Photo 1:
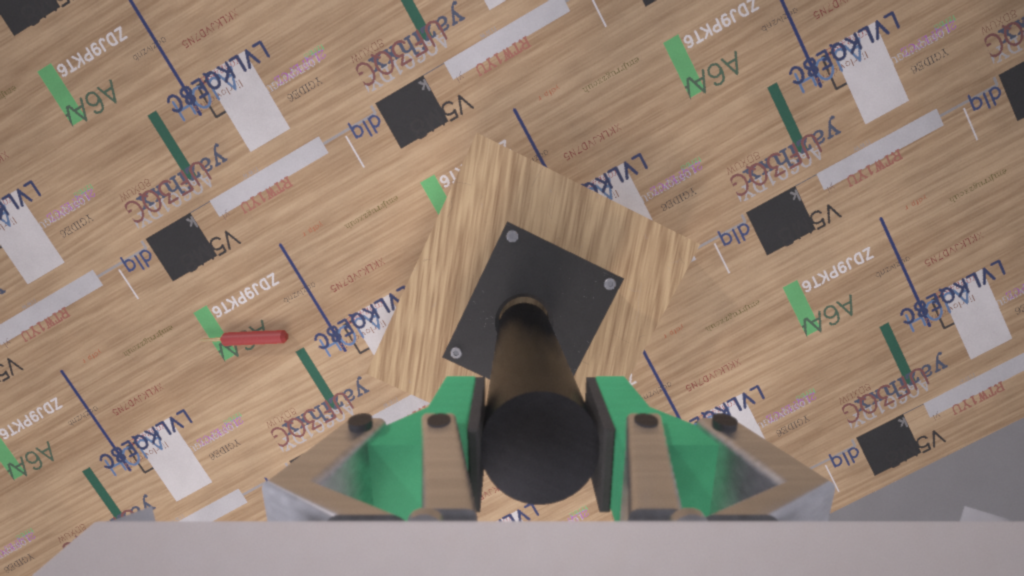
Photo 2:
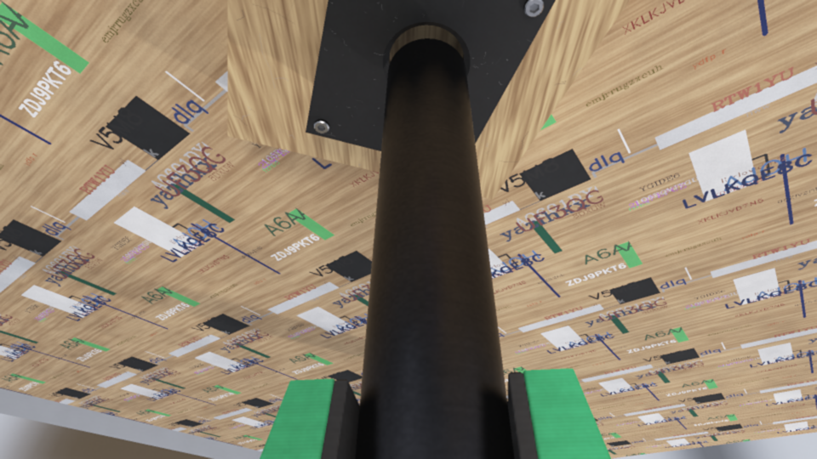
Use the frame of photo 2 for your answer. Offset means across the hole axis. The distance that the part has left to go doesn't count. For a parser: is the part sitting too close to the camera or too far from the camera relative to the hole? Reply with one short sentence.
It is too close to the camera.

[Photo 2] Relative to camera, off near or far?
Near

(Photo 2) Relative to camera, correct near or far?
Far
